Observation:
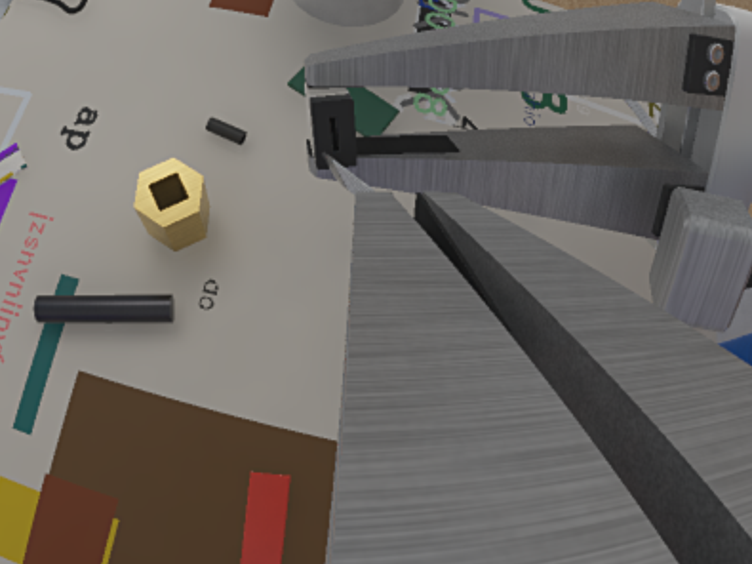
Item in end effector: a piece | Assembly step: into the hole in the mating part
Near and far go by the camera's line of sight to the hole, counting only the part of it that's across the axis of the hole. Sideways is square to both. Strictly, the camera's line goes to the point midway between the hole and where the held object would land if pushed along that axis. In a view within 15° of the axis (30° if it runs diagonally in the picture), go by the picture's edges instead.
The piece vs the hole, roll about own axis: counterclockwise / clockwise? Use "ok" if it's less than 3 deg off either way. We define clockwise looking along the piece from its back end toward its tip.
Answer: Counterclockwise
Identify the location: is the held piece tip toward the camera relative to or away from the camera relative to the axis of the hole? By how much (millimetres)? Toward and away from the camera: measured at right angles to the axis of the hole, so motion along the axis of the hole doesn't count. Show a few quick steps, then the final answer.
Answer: Tip at (330, 166), hole at (334, 135)
Gap along the axis ≈ 1.3 mm
Pushed straight in, it lands at (329, 164)
Its miss has a component of 26.4 px away from the camera
Scale that way ≈ 3.69 px/mm
Offset = 26.4 / 3.69 = 7.2 mm
So: 7.2 mm away
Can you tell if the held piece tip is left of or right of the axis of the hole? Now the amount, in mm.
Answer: 3.6 mm left
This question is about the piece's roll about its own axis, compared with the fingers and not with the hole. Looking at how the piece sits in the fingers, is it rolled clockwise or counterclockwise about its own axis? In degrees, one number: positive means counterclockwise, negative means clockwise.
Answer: +30
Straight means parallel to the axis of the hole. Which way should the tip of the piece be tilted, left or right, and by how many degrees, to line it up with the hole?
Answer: Right, 11 degrees
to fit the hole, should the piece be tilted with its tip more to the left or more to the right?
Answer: right
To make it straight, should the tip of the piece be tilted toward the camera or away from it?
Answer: The tip should be tilted 6° toward the camera.
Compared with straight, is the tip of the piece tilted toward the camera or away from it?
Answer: The tip is tilted 6° away from the camera.
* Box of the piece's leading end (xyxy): [321, 151, 339, 180]
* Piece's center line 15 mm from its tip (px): (347, 180)
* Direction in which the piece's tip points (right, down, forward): [-0.16, -0.34, 0.93]
